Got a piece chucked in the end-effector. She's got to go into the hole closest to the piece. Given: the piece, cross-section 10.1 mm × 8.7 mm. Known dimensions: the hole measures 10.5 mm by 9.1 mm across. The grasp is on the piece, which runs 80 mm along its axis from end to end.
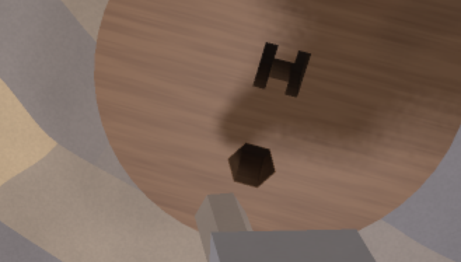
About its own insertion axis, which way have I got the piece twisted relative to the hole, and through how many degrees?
Counterclockwise, through 16 degrees.

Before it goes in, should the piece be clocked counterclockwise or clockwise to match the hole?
clockwise

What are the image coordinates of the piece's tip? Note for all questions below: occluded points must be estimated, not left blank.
(219, 213)

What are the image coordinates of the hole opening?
(251, 165)

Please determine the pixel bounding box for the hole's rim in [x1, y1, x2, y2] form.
[228, 143, 274, 186]

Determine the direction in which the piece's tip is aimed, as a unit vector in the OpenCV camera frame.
[0.03, -0.48, 0.88]

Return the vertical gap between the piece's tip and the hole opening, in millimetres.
27.6 mm

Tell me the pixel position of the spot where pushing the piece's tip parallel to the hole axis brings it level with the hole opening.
(233, 165)
